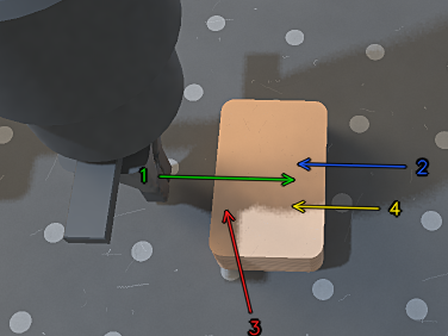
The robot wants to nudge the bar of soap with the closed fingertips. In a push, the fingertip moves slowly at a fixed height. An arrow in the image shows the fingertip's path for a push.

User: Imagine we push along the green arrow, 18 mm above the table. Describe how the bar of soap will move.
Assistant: It slides along with almost no turn.
